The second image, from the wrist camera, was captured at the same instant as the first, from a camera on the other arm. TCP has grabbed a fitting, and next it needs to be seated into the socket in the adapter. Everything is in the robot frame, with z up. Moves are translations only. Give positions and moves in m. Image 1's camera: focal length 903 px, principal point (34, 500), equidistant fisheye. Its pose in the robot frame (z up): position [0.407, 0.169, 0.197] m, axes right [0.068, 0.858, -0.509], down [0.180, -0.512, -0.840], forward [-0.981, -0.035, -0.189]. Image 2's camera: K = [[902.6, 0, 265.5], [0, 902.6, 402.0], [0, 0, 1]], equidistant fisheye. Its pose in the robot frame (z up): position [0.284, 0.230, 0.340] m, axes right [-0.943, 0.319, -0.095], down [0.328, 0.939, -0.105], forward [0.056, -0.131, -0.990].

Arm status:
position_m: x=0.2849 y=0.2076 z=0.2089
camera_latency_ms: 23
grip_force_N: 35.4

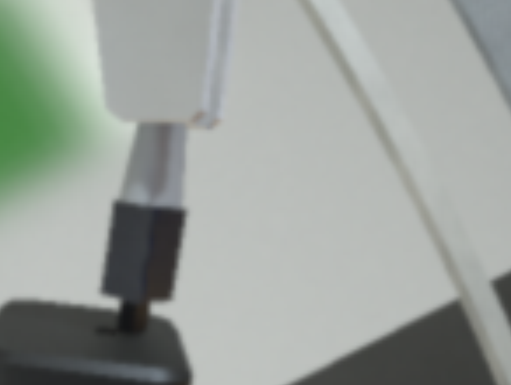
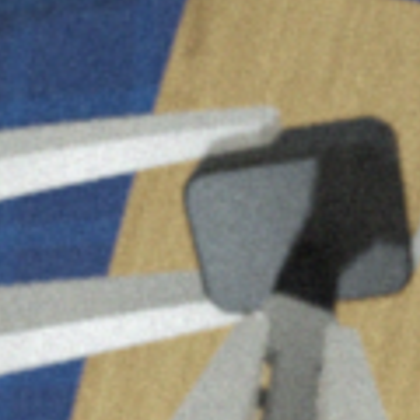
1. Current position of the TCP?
x=0.2849 y=0.2076 z=0.2089
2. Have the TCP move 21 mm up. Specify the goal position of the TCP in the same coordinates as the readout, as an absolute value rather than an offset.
x=0.2849 y=0.2076 z=0.2299
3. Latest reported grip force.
35.4 N
